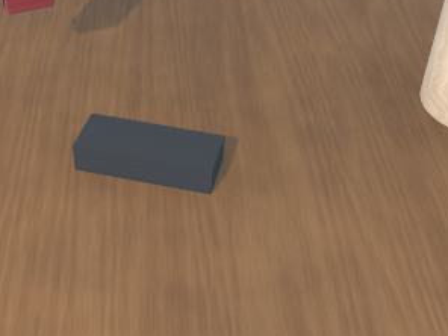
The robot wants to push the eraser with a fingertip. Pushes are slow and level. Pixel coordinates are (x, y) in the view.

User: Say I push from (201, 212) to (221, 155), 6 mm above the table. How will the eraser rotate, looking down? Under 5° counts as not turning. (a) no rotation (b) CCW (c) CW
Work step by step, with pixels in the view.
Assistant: In the view, it goes mostly up.
The center of mass is at (149, 152).
The push's line passes right of the center of mass.
Pushing up, right of the center of mass, turns it counterclockwise.
Answer: b
